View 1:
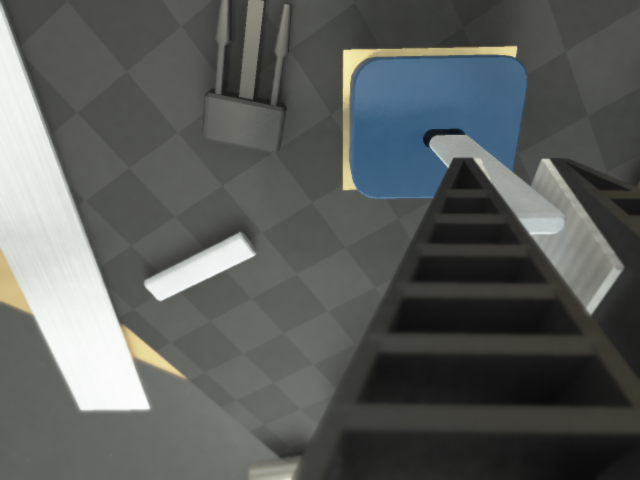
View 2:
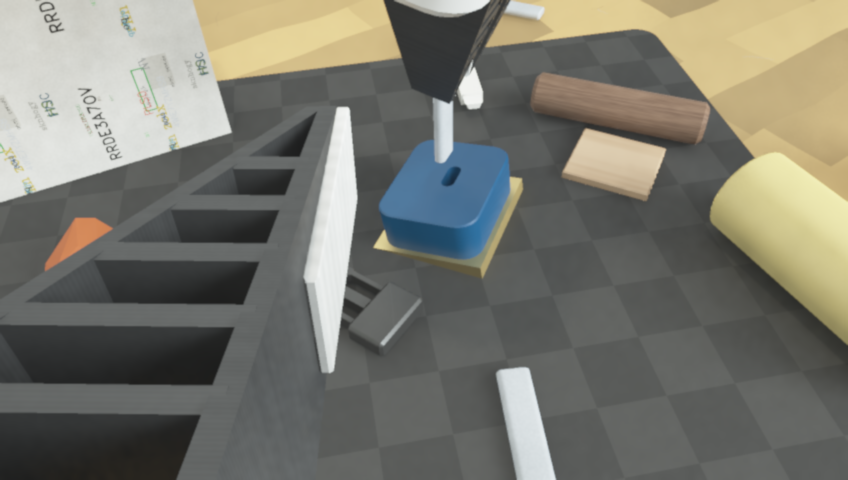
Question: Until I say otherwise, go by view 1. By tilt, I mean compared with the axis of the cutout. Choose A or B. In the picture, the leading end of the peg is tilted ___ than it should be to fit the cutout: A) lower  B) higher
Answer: B

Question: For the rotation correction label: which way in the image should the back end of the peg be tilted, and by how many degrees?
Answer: Left, 3°

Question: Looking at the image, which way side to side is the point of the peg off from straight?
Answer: Left

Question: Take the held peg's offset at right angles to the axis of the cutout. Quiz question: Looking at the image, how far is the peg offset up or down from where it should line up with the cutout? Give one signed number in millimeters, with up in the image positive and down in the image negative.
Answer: +1.0 mm

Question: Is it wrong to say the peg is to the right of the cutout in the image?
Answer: Yes

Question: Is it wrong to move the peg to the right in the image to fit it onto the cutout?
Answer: No

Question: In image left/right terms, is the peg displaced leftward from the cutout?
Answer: Yes
